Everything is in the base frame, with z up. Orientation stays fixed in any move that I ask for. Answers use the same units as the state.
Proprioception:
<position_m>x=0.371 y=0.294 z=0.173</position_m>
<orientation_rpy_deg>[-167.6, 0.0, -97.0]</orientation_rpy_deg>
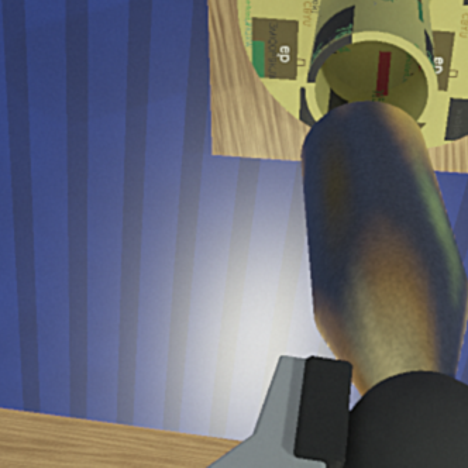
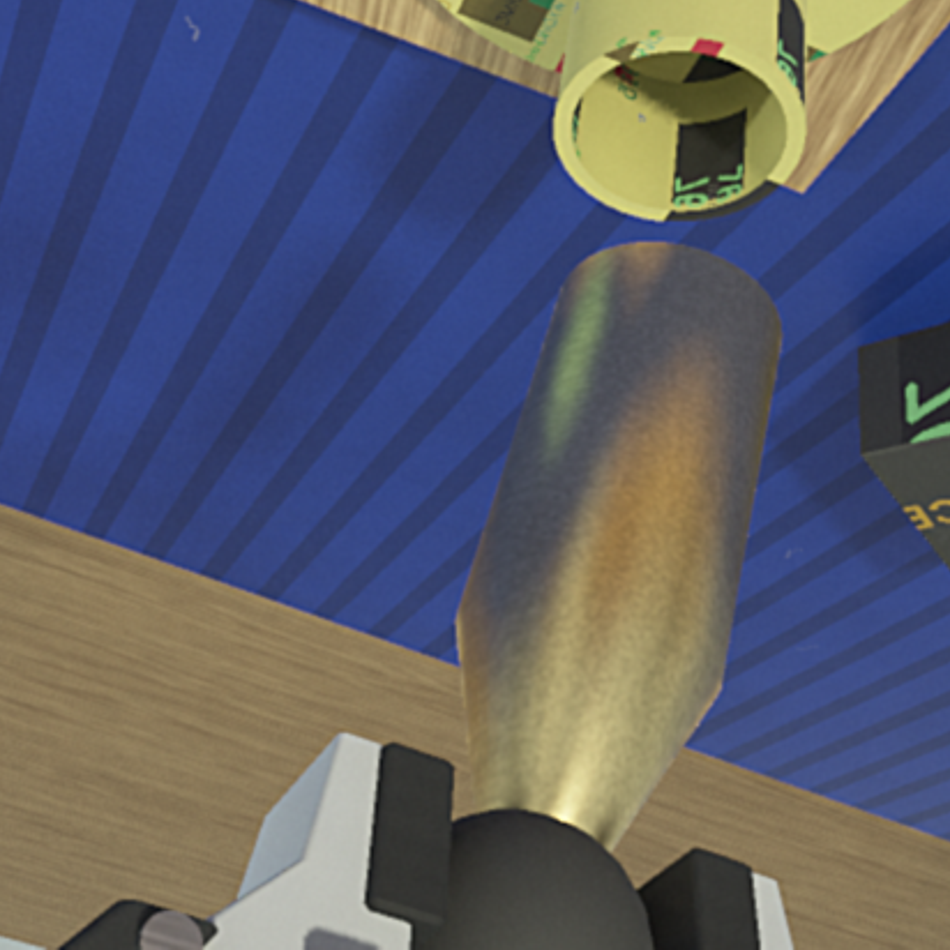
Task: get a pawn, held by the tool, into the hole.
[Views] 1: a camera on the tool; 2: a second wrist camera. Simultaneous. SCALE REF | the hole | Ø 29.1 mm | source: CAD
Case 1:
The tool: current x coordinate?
0.371
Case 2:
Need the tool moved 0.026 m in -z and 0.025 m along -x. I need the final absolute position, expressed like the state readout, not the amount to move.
x=0.346 y=0.294 z=0.147
